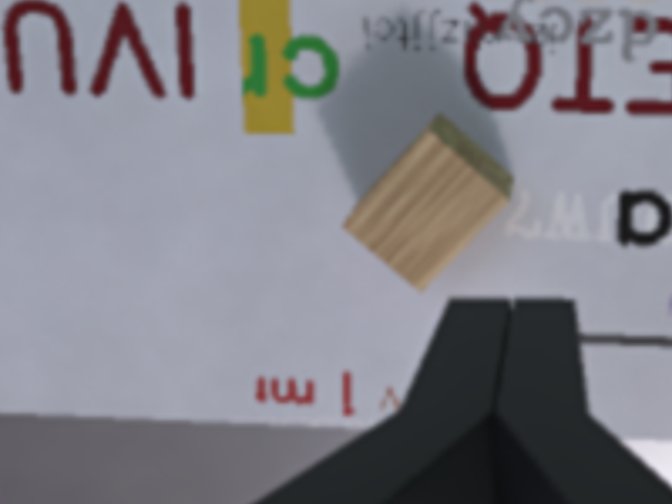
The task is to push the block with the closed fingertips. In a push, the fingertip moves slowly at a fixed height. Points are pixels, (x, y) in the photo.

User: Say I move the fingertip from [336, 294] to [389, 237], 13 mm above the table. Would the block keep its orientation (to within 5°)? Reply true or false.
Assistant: true
